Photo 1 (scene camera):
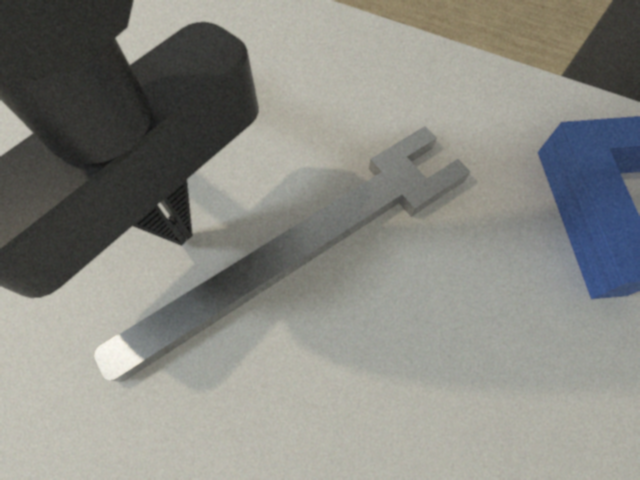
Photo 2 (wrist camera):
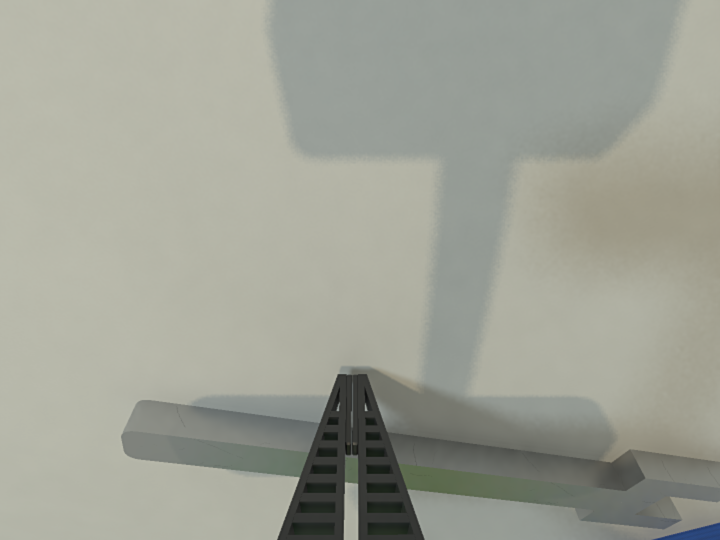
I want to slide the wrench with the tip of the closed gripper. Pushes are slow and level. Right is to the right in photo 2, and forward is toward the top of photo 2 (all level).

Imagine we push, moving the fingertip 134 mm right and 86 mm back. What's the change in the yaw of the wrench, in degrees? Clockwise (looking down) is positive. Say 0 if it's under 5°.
9

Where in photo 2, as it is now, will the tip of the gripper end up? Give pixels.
[646, 490]

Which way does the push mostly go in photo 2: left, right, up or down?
right

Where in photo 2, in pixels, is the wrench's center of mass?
[470, 470]
